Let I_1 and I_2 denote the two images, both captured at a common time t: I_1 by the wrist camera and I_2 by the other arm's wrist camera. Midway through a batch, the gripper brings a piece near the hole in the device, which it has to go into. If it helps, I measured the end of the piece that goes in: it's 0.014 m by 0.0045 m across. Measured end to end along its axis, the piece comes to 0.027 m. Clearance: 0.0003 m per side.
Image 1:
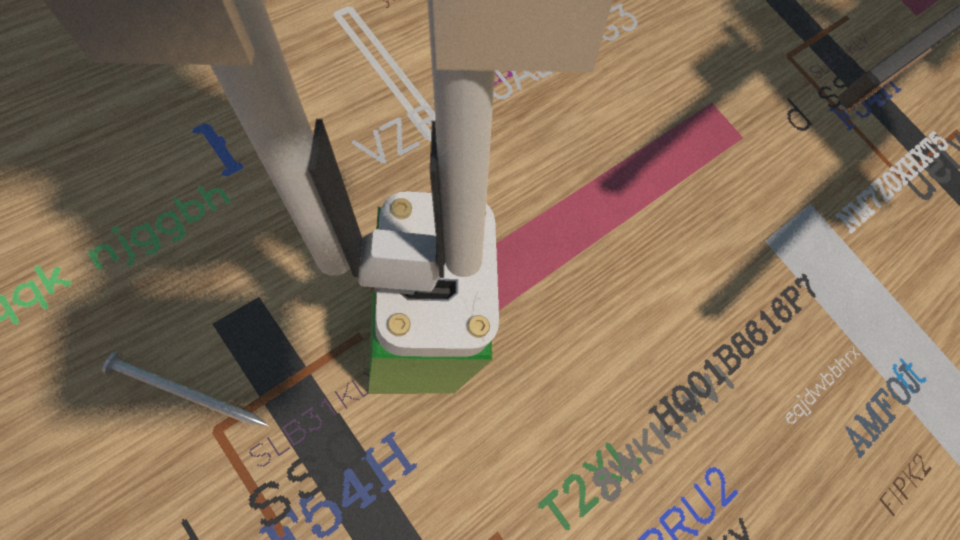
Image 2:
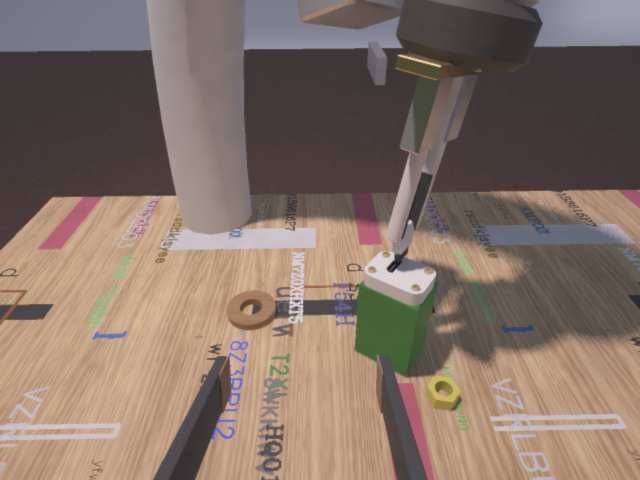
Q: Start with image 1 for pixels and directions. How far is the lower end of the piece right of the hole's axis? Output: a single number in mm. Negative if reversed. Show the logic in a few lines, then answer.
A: Tip at [394, 284], hole at [428, 289]
Gap along the axis ≈ 1.8 mm
Pushed straight in, it lands at [393, 286]
Its miss has a component of 33.9 px left
Scale that way ≈ 3.99 px/mm
Offset = 33.9 / 3.99 = 8.5 mm
So: -8.5
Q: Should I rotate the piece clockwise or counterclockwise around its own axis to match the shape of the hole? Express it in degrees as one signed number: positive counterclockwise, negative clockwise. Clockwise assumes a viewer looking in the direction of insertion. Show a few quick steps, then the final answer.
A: Across its tip, its midline runs from [365, 282] to [422, 286]
Matched to the hole, that would run from [365, 283] to [422, 285]
So it's rolled about 2° clockwise
So: +2
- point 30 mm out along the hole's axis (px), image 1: [444, 245]
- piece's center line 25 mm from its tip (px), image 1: [403, 249]
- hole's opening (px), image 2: [393, 265]
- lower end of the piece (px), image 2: [400, 257]
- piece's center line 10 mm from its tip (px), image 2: [401, 245]
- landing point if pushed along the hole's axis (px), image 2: [399, 259]
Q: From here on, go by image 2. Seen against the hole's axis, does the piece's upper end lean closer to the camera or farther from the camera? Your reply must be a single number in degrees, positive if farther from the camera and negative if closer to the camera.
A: -1
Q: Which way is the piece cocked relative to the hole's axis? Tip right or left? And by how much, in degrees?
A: right, 1°
